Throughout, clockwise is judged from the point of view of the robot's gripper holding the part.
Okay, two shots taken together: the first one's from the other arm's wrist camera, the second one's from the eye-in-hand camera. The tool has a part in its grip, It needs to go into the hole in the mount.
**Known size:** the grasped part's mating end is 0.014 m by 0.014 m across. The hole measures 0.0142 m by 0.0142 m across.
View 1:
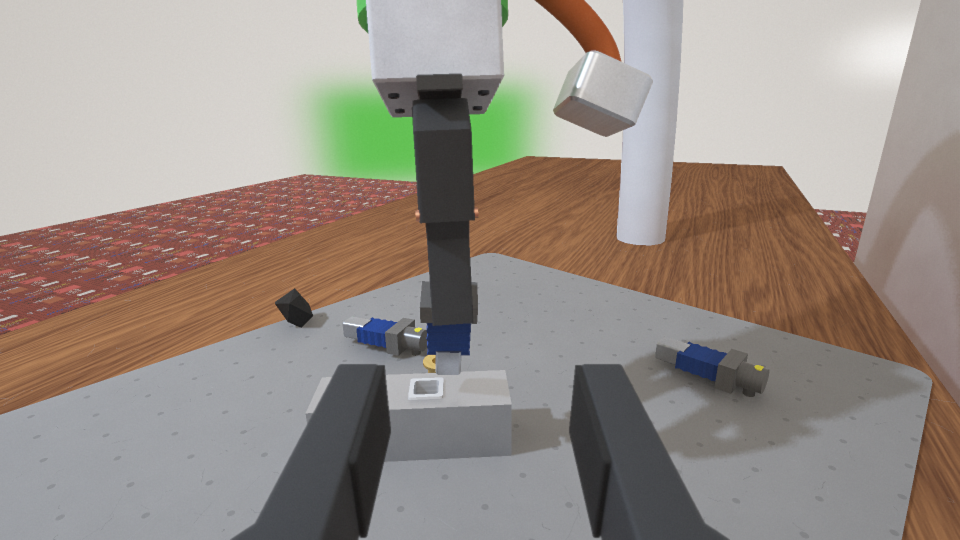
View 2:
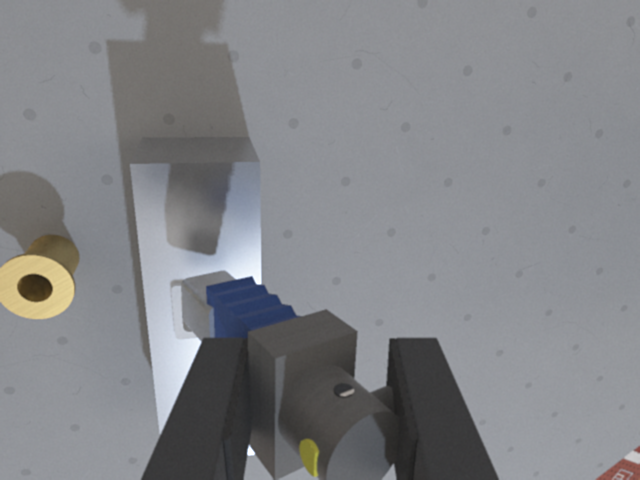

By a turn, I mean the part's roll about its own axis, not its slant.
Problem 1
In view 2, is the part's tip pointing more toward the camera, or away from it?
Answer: away

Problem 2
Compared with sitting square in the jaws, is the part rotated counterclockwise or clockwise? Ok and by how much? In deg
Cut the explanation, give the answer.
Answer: clockwise, 2 degrees

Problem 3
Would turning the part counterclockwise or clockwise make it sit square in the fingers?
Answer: counterclockwise
